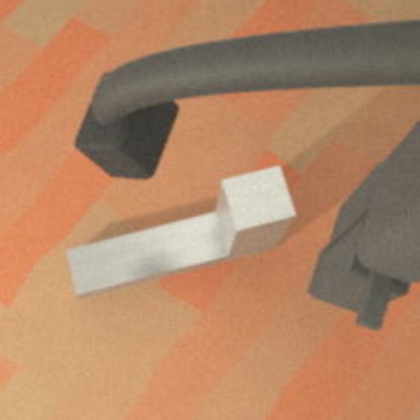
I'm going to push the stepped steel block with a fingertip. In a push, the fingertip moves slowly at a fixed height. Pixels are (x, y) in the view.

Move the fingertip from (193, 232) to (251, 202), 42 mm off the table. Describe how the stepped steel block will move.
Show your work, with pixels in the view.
In the view, it goes mostly right.
The center of mass is at (207, 233). Projected to the push's height, it's at (209, 223).
The push's line passes through the center of mass.
Pushing right, through the center of mass, slides it with almost no turn.
Answer: It slides along with almost no turn.
